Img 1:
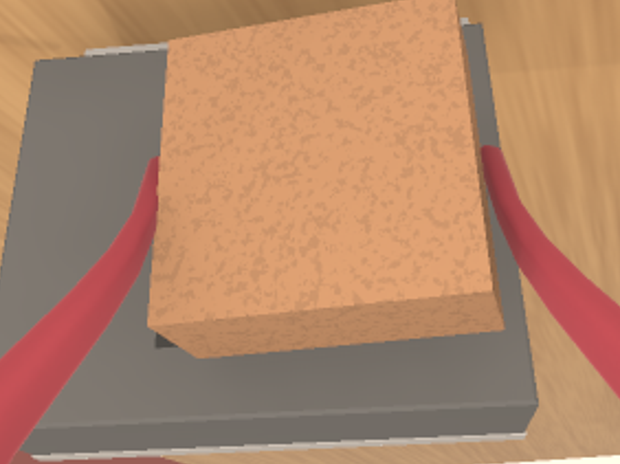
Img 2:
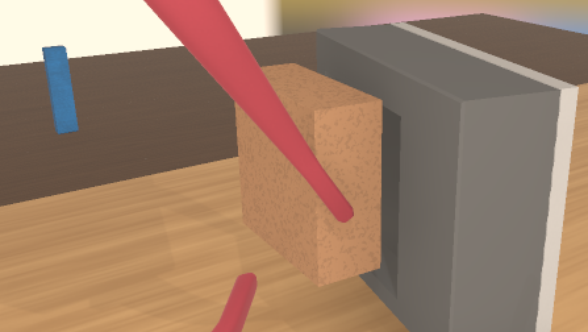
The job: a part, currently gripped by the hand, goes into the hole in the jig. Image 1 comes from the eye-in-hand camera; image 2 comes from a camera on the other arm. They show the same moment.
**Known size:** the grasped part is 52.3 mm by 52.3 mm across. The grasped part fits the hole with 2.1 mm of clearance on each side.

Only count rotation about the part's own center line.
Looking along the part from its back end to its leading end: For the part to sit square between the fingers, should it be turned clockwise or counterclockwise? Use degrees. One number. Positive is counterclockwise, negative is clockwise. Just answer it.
0
